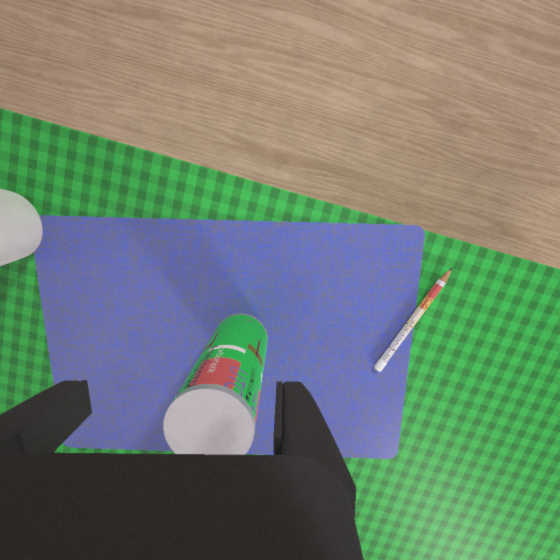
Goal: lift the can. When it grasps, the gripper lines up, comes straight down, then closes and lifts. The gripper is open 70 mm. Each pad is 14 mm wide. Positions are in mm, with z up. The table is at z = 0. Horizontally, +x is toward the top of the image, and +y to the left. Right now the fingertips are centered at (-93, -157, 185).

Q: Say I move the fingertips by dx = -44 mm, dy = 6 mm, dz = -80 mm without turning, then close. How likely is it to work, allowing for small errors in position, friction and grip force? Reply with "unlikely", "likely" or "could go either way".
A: likely

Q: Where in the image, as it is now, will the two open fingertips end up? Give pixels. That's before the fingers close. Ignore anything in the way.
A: (167, 385) and (271, 385)

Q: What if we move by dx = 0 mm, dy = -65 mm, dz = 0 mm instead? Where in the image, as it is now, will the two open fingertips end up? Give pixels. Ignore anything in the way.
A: (263, 398) and (454, 399)

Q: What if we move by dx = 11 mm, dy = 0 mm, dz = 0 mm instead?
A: (86, 368) and (276, 369)

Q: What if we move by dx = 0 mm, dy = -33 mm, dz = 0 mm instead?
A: (178, 397) and (366, 398)

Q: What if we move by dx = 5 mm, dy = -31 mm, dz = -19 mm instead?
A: (188, 360) and (350, 361)

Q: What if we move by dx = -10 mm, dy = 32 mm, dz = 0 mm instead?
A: (11, 418) and (191, 419)

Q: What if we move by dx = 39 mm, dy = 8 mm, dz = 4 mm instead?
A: (46, 298) and (253, 298)

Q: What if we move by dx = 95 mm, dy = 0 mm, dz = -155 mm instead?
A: (196, 179) and (282, 178)

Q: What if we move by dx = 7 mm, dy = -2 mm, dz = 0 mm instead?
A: (93, 379) and (281, 380)
